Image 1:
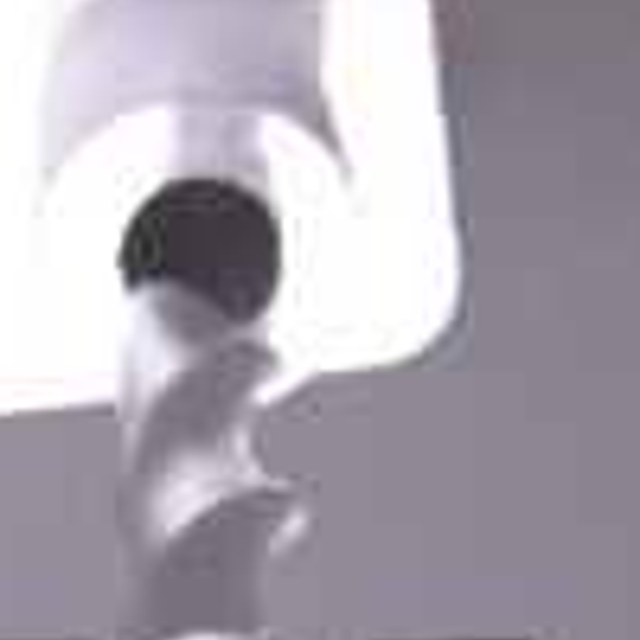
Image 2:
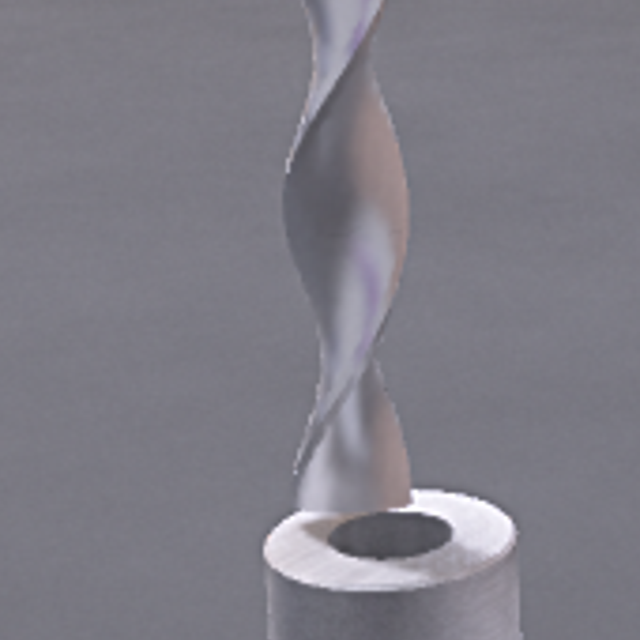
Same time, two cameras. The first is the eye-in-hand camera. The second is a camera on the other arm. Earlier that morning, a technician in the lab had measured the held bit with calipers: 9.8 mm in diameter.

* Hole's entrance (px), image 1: (200, 258)
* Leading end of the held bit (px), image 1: (198, 341)
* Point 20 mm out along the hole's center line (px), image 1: (214, 365)
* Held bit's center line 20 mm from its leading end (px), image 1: (205, 447)
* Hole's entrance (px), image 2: (391, 535)
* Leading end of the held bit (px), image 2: (352, 503)
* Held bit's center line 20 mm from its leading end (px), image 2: (347, 270)
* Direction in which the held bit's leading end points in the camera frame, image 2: [-0.04, 0.95, 0.31]
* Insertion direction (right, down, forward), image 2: [-0.01, 0.95, 0.30]
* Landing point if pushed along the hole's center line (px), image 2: (353, 520)
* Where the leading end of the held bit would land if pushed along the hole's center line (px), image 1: (198, 333)

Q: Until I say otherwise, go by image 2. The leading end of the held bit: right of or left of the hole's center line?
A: Left

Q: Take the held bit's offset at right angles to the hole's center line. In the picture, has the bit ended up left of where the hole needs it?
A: Yes

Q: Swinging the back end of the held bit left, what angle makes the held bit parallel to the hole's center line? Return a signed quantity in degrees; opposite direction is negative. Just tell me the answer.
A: 2

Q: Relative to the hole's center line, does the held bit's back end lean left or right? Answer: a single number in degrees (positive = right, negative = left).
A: 2

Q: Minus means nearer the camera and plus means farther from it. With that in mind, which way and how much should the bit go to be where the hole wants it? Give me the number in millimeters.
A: -4 mm
